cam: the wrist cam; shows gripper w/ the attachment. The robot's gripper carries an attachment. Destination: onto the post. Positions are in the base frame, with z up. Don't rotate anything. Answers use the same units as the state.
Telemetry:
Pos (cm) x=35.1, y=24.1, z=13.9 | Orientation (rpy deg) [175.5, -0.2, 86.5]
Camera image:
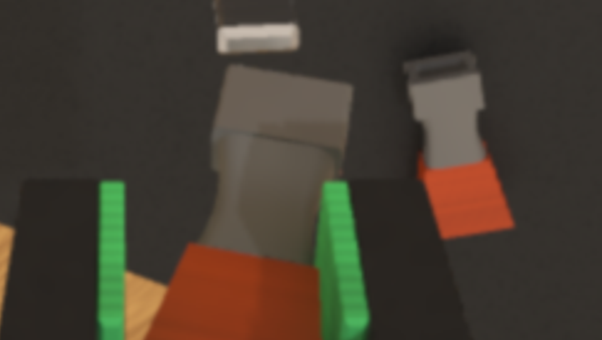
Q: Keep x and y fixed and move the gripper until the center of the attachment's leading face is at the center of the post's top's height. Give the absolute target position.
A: x=35.1, y=24.1, z=13.0
